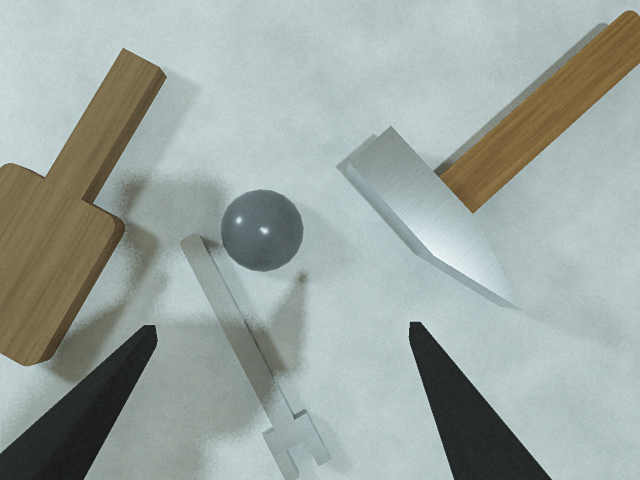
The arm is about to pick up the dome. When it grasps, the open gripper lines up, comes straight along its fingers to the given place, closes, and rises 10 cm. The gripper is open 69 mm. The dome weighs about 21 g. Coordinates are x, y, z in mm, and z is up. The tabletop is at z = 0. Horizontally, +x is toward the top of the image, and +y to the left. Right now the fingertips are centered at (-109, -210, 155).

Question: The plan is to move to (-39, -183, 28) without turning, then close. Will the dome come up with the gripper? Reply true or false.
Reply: false

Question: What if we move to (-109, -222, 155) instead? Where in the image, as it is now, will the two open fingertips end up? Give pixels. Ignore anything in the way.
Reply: (202, 333) and (454, 329)

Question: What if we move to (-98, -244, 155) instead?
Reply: (281, 292) and (531, 289)
